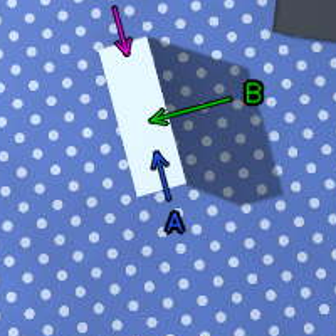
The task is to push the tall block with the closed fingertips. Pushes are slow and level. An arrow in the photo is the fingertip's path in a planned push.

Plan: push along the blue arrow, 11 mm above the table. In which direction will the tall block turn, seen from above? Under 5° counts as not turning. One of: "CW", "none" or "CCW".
none
